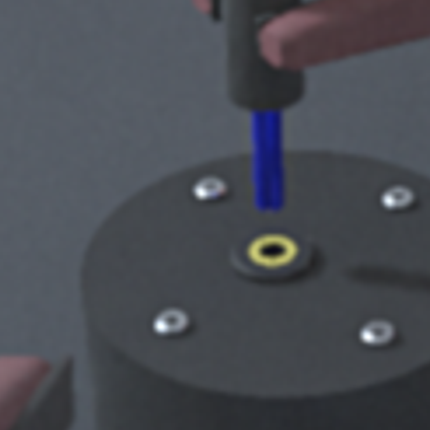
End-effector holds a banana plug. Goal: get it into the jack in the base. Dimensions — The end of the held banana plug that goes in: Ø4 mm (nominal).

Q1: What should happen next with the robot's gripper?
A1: It's lined up and straight, so slide it straight in.
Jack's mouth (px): [272, 250]
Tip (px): [270, 207]
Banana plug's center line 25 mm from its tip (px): [264, 44]
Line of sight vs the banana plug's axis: 55°
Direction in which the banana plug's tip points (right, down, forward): [-0.02, 0.84, 0.55]
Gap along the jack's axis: 7.2 mm
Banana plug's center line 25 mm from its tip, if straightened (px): [264, 44]
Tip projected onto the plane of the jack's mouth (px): [271, 251]
